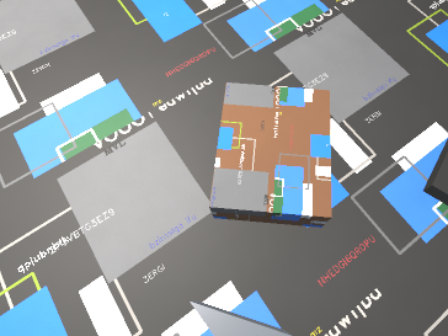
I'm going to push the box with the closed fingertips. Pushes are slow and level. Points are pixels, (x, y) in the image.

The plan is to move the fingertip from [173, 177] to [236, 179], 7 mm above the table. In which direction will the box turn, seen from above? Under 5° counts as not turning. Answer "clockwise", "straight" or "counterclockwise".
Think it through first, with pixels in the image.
In the image, it goes mostly right.
The center of mass is at [272, 153].
The push's line passes below the center of mass.
Pushing right, below the center of mass, turns it counterclockwise.
Answer: counterclockwise
